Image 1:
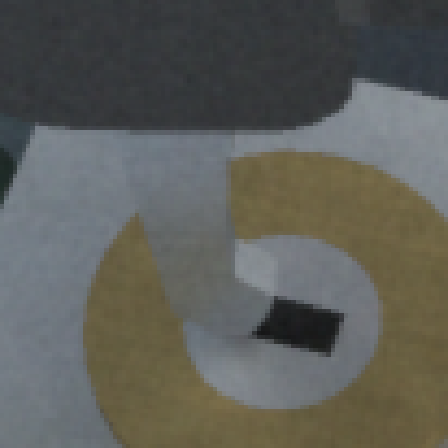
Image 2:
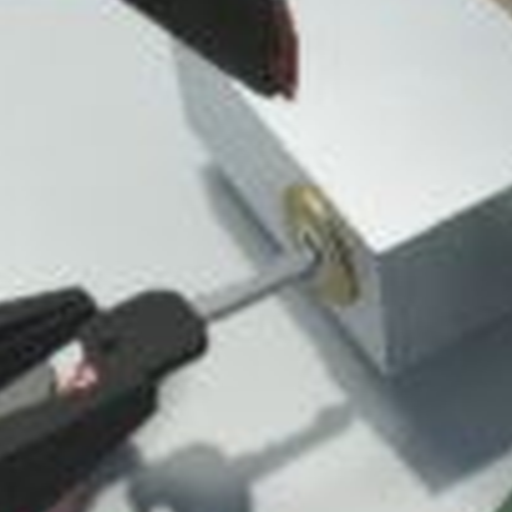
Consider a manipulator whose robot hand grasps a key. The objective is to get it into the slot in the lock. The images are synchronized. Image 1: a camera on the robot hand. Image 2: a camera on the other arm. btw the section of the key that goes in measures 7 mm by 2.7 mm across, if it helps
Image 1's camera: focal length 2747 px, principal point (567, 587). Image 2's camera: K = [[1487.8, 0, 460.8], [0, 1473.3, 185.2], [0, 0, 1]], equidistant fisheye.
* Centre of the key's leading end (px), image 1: (234, 316)
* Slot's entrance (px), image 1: (282, 321)
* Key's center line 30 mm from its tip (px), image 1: (162, 70)
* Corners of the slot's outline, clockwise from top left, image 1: (235, 286), (345, 313), (330, 357), (219, 329)
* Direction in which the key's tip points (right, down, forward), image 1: [0.02, 0.36, 0.93]
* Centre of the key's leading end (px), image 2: (315, 256)
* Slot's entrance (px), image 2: (314, 248)
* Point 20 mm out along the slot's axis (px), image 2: (225, 293)
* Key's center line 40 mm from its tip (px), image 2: (131, 343)
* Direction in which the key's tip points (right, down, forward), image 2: [0.82, -0.39, 0.41]
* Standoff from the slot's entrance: 1.3 mm
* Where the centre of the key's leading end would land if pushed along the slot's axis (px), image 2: (321, 253)
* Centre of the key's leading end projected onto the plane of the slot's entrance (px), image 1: (237, 325)
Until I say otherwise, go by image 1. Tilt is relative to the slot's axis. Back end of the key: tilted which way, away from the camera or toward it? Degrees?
Toward the camera, 2°
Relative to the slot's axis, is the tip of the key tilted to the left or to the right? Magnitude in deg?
Right, 1°
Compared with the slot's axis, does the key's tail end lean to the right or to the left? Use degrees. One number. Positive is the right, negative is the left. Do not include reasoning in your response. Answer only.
-1
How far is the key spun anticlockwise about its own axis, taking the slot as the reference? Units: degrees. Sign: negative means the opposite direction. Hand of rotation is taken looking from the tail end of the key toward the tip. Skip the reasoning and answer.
14
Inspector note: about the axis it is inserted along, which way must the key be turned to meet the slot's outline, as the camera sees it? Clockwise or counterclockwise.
clockwise
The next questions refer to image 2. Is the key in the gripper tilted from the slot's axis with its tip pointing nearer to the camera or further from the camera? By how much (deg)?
Further, 2°
